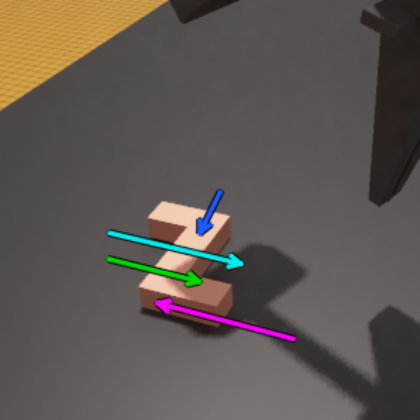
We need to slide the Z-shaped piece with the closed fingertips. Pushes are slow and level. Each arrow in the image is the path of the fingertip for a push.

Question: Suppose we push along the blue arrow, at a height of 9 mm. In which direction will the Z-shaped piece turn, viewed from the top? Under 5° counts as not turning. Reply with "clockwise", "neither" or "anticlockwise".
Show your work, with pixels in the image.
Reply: The push goes from [220, 191] to [200, 232].
In the image, it goes mostly down.
The center of mass is at [188, 259].
The push's line passes through the center of mass.
Pushing down, through the center of mass, slides it with almost no turn.
Answer: neither
